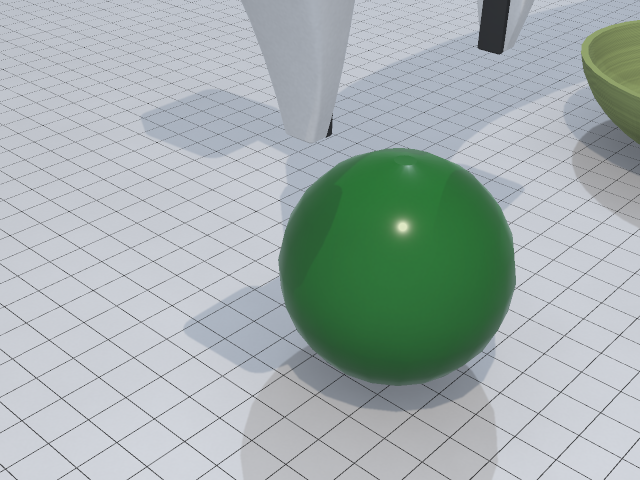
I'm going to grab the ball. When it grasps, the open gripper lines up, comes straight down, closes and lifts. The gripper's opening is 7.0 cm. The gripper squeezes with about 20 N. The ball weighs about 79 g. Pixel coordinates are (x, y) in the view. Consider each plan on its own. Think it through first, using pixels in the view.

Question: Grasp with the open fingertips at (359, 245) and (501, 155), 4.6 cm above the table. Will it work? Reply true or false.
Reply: Way in: a finger hits the ball at (367, 205).
Answer: false

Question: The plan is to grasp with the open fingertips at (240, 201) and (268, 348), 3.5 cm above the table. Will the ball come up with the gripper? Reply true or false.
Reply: Way in: clear.
Between the pads: nothing. They close 0.4 cm to the side of it.
Answer: false
